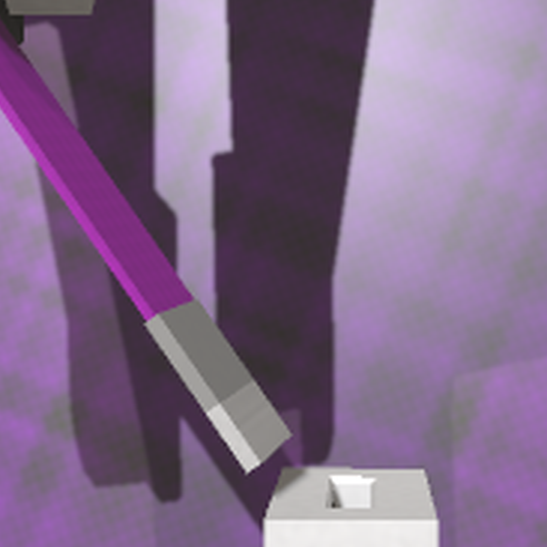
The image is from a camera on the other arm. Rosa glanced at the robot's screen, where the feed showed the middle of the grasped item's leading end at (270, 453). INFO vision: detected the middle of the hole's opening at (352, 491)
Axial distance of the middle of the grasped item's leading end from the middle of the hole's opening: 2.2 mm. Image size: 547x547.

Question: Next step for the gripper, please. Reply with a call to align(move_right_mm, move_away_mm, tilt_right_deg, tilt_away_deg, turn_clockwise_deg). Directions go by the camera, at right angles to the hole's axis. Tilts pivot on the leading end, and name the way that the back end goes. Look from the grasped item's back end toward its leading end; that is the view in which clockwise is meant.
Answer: align(4.7, -0.1, 35, -5, -12)
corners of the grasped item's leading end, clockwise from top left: (247, 473), (279, 443), (291, 434), (261, 463)
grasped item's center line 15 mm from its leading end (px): (123, 240)
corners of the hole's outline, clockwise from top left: (334, 478), (370, 478), (371, 506), (331, 506)
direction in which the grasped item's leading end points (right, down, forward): [0.57, 0.82, -0.06]
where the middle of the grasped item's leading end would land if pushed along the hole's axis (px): (270, 491)
